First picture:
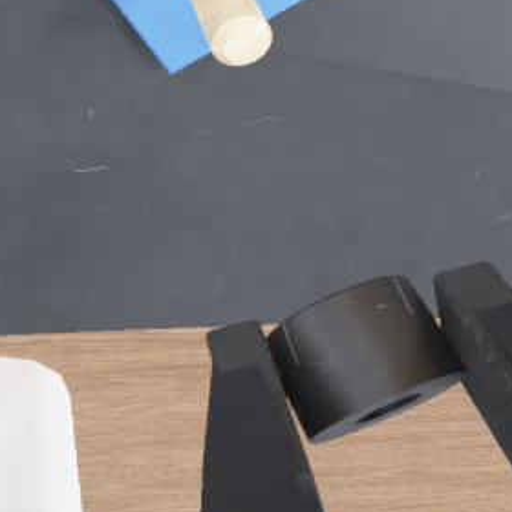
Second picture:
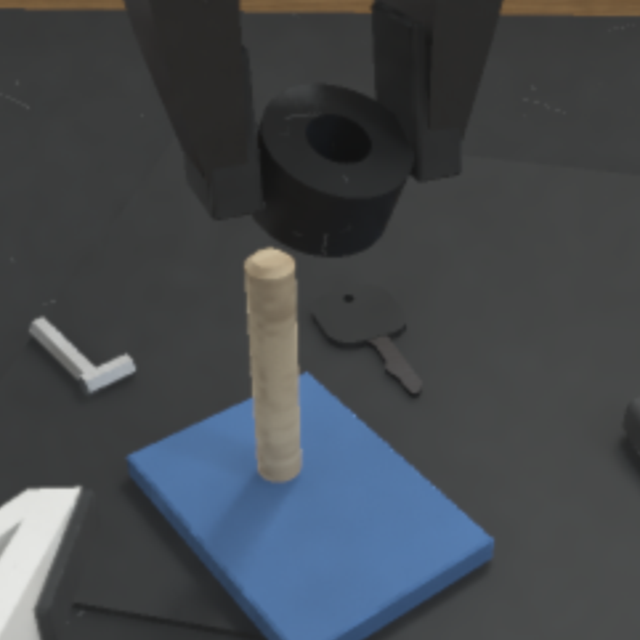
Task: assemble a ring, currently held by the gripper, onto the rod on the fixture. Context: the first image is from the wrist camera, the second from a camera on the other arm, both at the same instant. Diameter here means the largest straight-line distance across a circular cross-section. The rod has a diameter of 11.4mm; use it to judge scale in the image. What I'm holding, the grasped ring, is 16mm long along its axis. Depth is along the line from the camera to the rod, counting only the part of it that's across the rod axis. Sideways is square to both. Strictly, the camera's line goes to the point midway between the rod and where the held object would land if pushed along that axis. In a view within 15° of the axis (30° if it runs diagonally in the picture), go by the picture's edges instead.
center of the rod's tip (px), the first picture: [244, 47]
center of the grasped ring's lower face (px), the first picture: [334, 314]
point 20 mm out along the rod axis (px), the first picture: [278, 116]
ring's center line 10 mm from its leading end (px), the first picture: [366, 370]
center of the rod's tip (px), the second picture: [269, 258]
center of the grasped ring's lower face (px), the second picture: [316, 200]
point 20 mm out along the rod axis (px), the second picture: [265, 181]
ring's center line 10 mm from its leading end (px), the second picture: [329, 163]
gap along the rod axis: 35.1 mm
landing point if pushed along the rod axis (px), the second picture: [318, 347]
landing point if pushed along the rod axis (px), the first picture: [272, 172]
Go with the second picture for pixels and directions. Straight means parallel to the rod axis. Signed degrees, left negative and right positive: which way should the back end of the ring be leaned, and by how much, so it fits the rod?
-14°
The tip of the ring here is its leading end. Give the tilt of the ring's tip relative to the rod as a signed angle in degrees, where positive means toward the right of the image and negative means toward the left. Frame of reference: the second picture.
-14°
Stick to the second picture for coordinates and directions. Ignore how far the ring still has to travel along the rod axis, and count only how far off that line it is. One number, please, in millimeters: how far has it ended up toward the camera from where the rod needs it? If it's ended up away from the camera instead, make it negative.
+33.1 mm
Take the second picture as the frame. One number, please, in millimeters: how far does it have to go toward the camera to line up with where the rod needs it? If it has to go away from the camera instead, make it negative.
-33.1 mm
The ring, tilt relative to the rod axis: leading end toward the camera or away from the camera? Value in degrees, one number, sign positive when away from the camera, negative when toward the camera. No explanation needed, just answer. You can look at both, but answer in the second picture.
16
